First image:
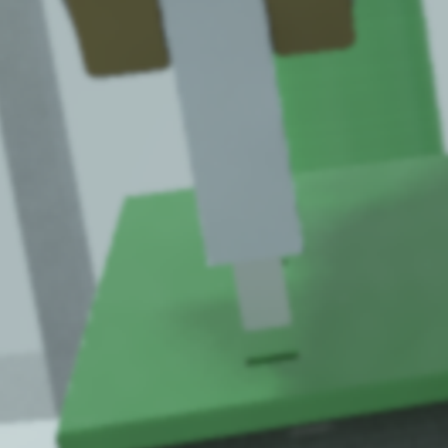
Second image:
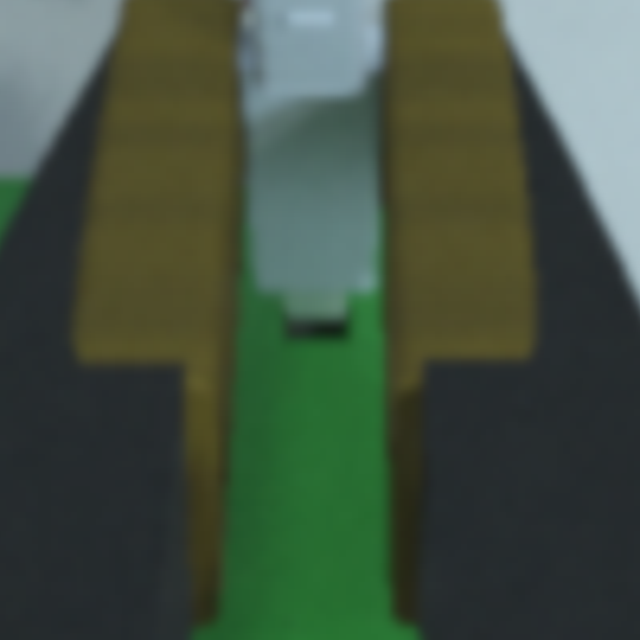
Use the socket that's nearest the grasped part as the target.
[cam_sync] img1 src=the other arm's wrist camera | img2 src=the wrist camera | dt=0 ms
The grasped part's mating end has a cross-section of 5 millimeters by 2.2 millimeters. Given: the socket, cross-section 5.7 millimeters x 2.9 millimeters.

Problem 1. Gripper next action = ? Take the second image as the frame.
It's lined up and straight, so push it straight in.

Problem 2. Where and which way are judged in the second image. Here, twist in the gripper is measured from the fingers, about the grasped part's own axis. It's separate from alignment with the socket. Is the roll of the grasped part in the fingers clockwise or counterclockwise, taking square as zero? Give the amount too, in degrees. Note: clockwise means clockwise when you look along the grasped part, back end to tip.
Unclear from this view: somewhere between 7° clockwise and 22° counterclockwise. A closer look or another angle would help.
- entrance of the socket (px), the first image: (273,358)
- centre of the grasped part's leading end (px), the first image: (267,325)
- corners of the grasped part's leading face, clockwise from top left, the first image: (244,326), (290,319), (291,324), (244,331)
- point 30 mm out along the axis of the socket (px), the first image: (226,82)
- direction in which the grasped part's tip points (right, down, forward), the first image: [0.09, 0.95, 0.31]
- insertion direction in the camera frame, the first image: [0.09, 0.95, 0.31]
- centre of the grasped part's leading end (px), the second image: (315,306)
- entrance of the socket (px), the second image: (316,323)
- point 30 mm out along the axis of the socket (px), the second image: (313,174)
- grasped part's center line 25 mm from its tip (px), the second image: (313,181)
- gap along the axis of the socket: 4 mm
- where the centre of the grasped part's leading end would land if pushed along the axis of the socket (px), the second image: (316,323)
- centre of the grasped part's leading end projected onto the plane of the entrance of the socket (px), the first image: (273,358)
